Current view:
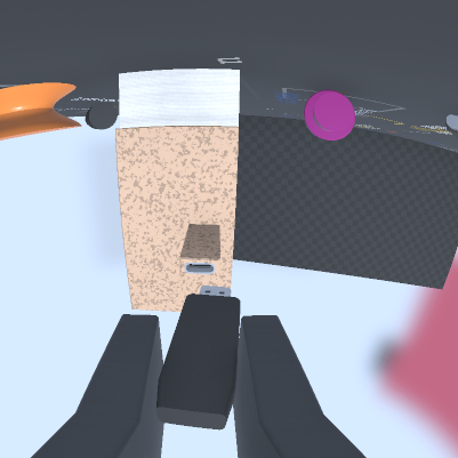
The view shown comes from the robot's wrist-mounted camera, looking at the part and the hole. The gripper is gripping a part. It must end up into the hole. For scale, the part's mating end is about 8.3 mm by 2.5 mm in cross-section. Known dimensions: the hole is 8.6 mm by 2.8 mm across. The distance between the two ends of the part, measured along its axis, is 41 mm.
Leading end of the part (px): (215, 289)
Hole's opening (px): (199, 268)
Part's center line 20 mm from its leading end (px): (206, 338)
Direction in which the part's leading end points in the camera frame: [0.13, -0.46, 0.88]
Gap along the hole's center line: 12.4 mm
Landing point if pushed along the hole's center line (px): (216, 268)
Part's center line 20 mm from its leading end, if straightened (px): (214, 339)
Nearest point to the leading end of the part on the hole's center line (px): (197, 289)

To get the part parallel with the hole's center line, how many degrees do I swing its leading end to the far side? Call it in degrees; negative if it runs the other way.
0

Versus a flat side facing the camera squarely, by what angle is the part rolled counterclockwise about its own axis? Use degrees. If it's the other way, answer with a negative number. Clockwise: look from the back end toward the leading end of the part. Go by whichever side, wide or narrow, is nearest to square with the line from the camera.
7

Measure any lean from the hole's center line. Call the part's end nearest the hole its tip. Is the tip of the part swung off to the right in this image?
Yes.

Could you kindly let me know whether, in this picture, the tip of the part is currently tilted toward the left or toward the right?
The tip is tilted toward the right.
